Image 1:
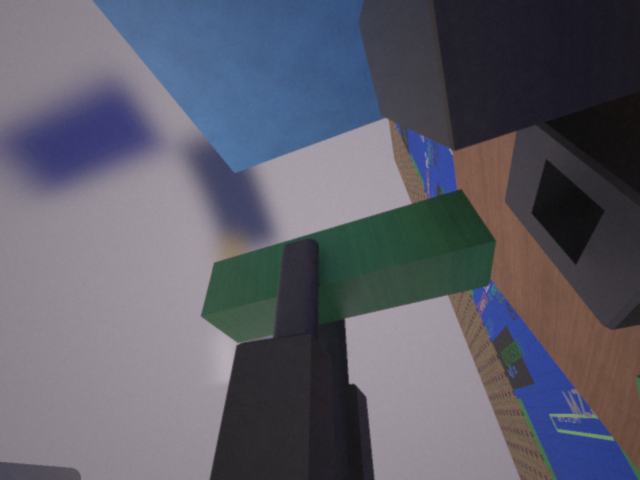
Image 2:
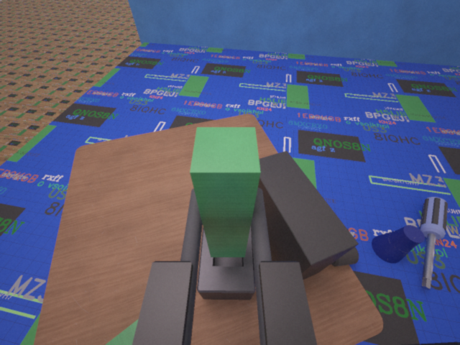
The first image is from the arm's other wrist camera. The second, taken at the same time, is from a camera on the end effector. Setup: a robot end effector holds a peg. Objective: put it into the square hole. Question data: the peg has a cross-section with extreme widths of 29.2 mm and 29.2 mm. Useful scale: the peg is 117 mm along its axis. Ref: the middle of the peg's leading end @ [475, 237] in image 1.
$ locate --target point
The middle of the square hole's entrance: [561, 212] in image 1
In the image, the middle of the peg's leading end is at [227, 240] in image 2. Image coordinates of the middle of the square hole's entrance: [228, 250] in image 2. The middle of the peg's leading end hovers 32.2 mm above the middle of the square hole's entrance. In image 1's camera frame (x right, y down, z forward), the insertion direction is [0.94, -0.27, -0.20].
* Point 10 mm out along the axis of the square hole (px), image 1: [532, 219]
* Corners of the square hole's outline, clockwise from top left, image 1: [546, 158], [604, 210], [575, 265], [531, 213]
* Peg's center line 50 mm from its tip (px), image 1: [357, 268]
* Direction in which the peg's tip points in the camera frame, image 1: [0.94, -0.27, -0.20]
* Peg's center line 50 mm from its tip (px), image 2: [227, 214]
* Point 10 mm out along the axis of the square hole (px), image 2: [228, 247]
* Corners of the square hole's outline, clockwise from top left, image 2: [214, 236], [242, 236], [243, 266], [212, 266]
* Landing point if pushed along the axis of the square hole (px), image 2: [228, 251]
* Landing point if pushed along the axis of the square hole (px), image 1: [563, 214]
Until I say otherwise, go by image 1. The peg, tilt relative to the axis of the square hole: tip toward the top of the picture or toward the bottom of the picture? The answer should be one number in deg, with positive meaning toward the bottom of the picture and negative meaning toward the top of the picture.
0
